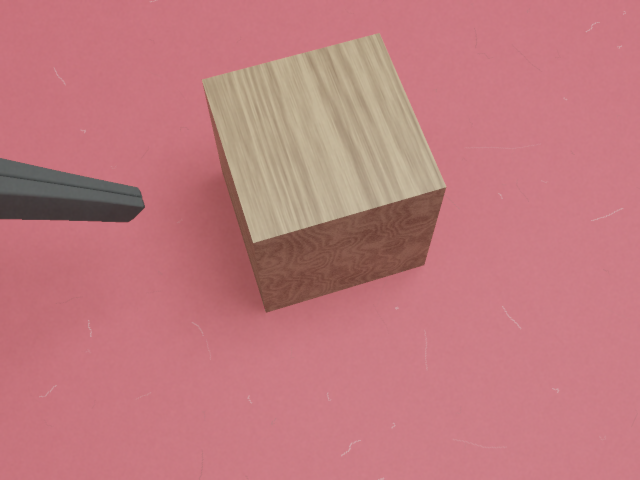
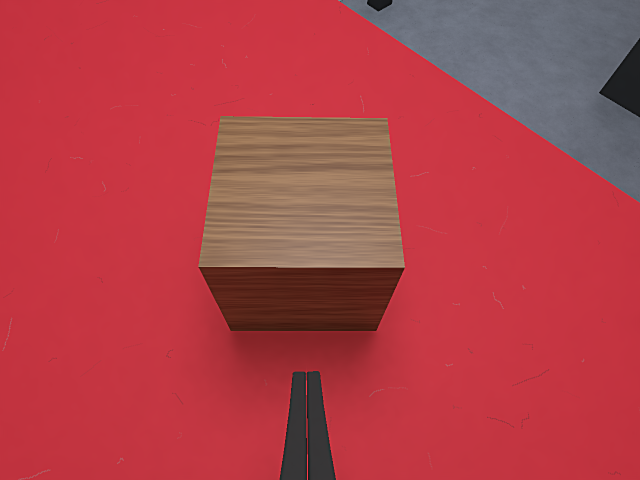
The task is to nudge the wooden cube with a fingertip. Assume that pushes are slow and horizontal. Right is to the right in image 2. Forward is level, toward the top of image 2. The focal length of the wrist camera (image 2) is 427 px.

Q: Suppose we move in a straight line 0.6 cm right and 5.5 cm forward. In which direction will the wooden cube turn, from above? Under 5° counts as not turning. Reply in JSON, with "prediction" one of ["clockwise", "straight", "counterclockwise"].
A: {"prediction": "counterclockwise"}

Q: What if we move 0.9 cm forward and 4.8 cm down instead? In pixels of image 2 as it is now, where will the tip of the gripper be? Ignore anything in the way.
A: [307, 384]
